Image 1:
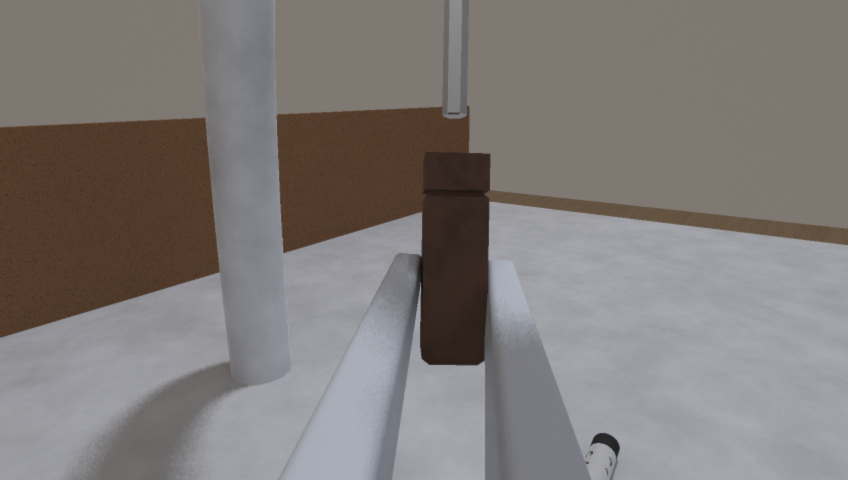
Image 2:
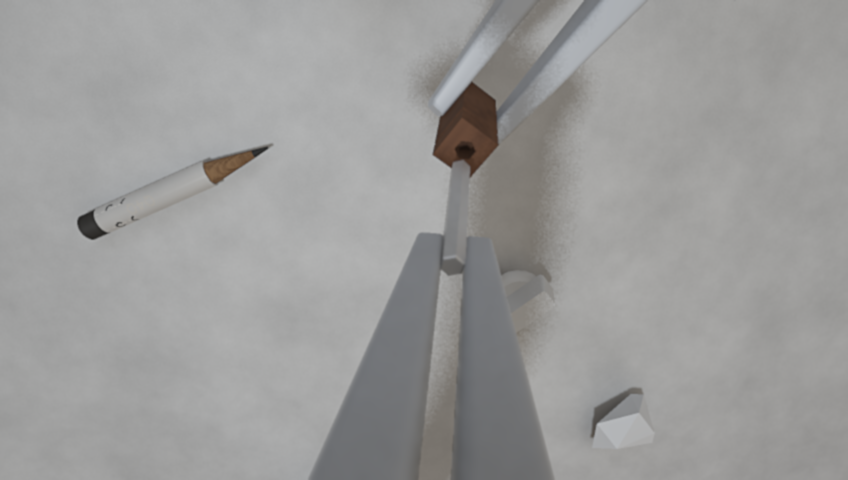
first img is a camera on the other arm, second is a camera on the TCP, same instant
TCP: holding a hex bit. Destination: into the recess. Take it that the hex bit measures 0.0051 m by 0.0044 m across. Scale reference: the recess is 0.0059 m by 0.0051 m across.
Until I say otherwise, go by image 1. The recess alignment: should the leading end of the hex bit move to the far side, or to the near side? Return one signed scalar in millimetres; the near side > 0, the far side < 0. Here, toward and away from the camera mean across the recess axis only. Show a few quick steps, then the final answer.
Image 1: tip at (454, 116), recess at (454, 157)
Image 2: tip at (460, 168), recess at (465, 150)
Let g be the gap along the axis, d the offset away from image 1's camera, and s the offset to the right in image 1
s ≈ -0.2 mm
In image 1 it looks 8.4 mm out along the axis: 0.99 g - 0.15 d = 8.4
In image 2 it looks 4.7 mm out along the axis: 0.38 g + 0.71 d - 0.58 s = 4.7
Solving: g = 8.8 mm, d = 1.8 mm
Final answer: 1.8
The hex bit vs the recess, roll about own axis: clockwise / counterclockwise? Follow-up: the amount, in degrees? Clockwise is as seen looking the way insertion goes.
counterclockwise, 21°
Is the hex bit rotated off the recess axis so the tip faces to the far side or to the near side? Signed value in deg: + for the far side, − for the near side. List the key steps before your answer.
Tip at (454, 116)
20 mm back along its center line: (456, 19)
If it were straight, that would be at (456, 19)
The difference has a component of 0.0 px to the near side
At about 1.97 px/mm, that's 0.0 / 1.97 = 0.0 mm
Its tail end leans asin(0.0 / 20) = 0° that way
Final answer: 0
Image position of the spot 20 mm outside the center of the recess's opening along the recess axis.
(456, 59)
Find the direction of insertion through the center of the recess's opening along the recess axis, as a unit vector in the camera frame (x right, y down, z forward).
[-0.02, 1.00, 0.01]
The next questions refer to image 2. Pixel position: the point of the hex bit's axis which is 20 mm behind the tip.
(457, 205)
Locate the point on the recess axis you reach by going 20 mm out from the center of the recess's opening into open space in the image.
(462, 182)
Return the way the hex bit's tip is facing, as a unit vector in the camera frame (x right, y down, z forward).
[0.09, -0.53, 0.84]
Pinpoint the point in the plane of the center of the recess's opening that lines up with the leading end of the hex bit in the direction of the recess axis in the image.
(461, 154)
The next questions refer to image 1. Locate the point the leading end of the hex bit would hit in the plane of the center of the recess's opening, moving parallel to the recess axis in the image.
(453, 158)
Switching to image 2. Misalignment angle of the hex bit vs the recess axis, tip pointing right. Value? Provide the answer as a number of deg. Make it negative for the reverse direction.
0
